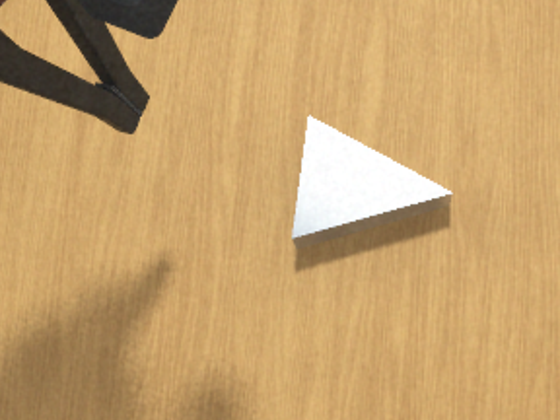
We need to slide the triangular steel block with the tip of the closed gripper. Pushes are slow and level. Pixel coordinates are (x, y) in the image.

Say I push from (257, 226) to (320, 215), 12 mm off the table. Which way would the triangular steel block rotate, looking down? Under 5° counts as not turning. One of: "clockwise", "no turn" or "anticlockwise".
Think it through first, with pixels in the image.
In the image, it goes mostly right.
The center of mass is at (352, 188).
The push's line passes below the center of mass.
Pushing right, below the center of mass, turns it counterclockwise.
Answer: anticlockwise
